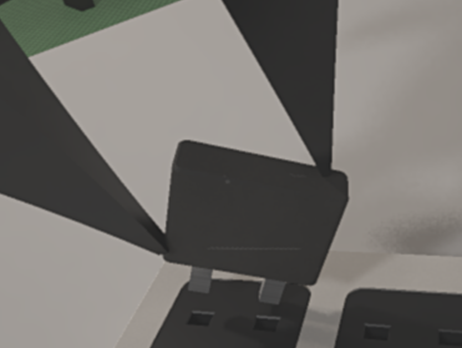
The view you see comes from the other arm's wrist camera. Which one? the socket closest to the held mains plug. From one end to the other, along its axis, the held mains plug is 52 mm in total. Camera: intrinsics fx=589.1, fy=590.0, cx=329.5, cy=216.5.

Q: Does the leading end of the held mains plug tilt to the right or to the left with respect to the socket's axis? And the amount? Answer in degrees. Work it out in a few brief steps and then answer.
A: Leading end at [234, 293]
50 mm back along its center line: [263, 175]
If it were straight, that would be at [195, 159]
The difference has a component of 59.3 px to the right
At about 3.88 px/mm, that's 59.3 / 3.88 = 15.3 mm
Its top leans asin(15.3 / 50) = 18° that way, so its leading end points to the left
=> 18° left
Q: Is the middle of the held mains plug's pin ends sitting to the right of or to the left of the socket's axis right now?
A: right
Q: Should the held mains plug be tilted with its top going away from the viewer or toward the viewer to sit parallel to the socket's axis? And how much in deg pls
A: 13° away
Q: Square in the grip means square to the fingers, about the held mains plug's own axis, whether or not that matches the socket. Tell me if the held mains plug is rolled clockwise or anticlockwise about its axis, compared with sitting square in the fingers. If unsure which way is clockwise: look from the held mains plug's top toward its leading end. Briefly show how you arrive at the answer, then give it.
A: Across its leading end, its midline runs from [188, 286] to [278, 300]
Square in the fingers, that would run from [188, 296] to [277, 290]
So it's rolled about 16° clockwise
=> clockwise
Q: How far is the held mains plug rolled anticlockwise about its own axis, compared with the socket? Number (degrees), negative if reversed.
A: 12
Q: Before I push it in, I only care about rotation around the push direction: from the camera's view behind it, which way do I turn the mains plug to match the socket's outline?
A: Clockwise
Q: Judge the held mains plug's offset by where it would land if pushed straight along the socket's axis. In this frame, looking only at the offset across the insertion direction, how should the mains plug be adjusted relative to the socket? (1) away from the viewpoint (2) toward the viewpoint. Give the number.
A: 2
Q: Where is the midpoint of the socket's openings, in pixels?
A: [232, 321]
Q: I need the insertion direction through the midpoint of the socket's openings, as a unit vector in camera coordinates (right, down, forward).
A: [0.11, 0.78, 0.62]
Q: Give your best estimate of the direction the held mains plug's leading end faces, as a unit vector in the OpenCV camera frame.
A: [-0.26, 0.69, 0.67]
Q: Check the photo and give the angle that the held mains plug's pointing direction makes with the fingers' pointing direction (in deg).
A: 37
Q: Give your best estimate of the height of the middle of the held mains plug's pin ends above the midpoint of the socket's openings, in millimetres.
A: 6.7
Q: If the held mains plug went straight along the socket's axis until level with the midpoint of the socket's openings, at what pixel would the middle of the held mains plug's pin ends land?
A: [238, 307]
